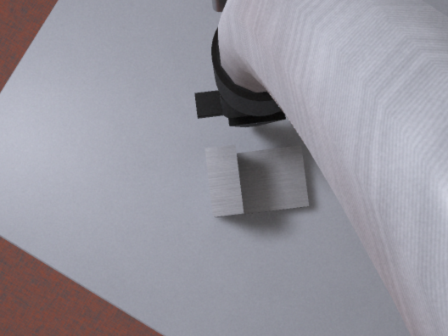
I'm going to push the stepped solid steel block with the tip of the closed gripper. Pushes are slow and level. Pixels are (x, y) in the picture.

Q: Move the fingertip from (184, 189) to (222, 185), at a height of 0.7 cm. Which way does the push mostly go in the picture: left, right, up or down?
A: right

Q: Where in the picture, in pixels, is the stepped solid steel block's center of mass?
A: (242, 182)

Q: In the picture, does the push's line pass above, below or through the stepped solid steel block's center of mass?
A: Through it

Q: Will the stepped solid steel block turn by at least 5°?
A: No
